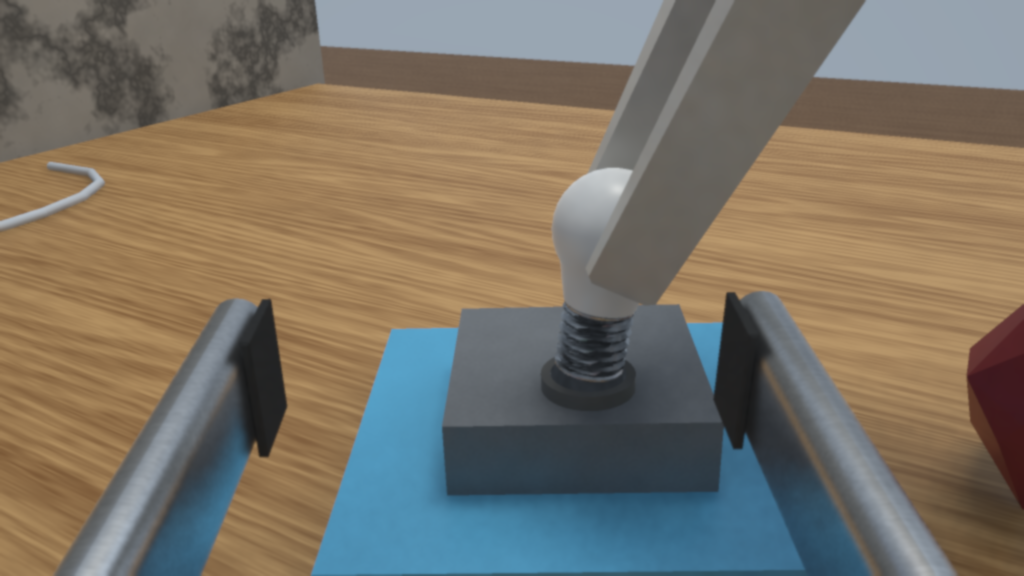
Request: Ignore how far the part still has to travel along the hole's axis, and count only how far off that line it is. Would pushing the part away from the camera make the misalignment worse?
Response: No

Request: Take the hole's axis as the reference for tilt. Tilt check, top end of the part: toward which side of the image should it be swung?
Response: Left

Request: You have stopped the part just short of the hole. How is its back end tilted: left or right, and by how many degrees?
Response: Right, 9°
